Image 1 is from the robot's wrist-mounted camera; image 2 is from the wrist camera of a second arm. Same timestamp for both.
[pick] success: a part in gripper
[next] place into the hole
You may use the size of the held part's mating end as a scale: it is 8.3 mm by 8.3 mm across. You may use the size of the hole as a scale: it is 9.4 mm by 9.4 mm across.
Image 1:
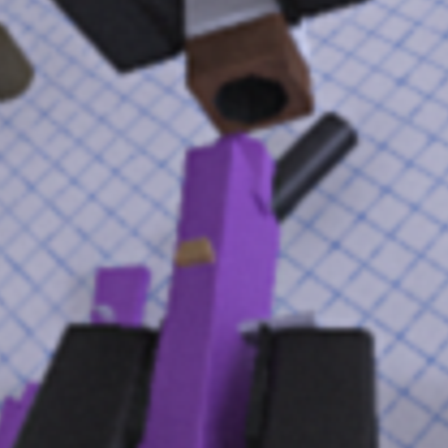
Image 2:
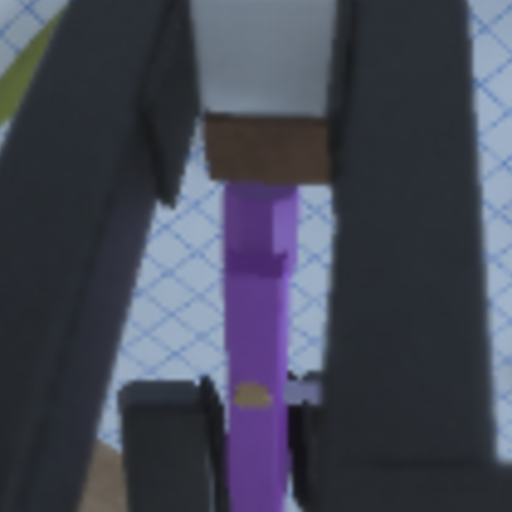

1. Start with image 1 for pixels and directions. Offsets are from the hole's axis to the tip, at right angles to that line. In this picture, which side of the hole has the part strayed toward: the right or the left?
It has strayed toward the left.

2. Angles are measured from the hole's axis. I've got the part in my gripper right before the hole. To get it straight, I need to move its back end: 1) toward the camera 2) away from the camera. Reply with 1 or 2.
2

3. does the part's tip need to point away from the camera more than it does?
no

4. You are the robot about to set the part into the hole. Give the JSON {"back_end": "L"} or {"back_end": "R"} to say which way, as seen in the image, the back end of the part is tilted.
{"back_end": "L"}

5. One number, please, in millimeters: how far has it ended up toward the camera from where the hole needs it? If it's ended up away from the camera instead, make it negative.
-3.0 mm

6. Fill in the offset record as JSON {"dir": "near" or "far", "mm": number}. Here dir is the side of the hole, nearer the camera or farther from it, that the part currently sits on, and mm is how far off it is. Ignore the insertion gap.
{"dir": "far", "mm": 3.0}
